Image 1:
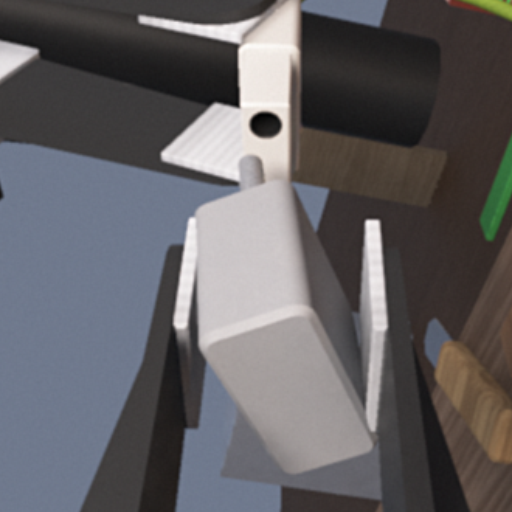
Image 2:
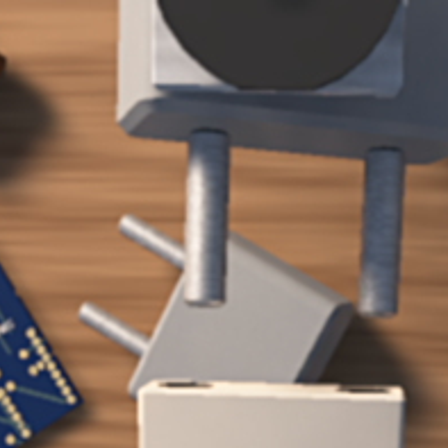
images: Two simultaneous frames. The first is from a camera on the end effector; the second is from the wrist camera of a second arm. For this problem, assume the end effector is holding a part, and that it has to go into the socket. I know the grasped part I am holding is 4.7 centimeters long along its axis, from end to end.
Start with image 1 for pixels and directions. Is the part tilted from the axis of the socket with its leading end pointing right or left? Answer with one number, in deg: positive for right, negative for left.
-7

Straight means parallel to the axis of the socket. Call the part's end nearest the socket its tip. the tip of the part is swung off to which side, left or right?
left

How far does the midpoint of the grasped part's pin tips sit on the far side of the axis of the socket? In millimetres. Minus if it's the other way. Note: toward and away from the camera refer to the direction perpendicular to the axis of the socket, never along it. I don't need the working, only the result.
1.7

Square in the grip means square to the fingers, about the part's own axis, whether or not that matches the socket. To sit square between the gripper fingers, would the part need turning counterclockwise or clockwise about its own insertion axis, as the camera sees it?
Clockwise

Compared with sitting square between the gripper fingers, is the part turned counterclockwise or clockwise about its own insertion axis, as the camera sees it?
Counterclockwise

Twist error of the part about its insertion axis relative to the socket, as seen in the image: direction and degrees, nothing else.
counterclockwise 20°
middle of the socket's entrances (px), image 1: (266, 167)
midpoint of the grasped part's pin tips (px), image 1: (269, 201)
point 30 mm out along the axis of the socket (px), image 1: (259, 276)
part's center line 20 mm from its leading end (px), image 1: (279, 276)
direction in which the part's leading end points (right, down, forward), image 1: [-0.10, -0.66, 0.74]
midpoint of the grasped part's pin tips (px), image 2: (292, 312)
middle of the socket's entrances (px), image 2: (274, 388)
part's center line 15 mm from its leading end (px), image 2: (298, 163)
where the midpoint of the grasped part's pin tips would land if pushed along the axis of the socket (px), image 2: (290, 387)
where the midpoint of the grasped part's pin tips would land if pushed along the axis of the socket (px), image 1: (270, 175)

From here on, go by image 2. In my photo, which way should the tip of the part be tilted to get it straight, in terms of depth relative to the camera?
Away from the camera

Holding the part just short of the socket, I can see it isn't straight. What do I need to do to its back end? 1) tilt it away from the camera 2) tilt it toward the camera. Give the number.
2

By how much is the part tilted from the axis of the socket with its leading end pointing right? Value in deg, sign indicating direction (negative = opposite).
-1
